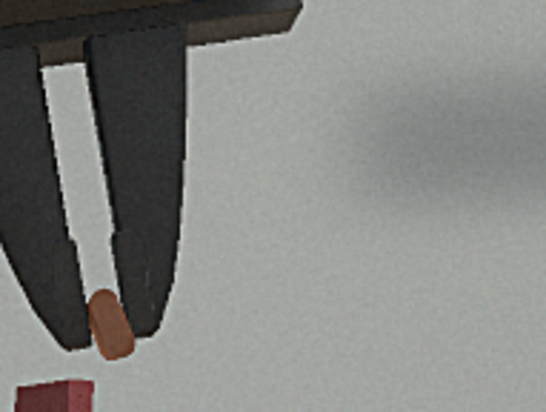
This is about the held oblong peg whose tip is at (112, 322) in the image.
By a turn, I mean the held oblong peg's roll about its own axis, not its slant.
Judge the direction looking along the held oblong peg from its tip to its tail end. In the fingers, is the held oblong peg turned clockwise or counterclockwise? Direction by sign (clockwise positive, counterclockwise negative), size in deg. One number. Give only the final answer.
-13.1
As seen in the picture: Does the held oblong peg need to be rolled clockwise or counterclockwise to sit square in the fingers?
Clockwise
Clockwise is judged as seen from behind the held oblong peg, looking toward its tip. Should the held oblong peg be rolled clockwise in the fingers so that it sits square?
No
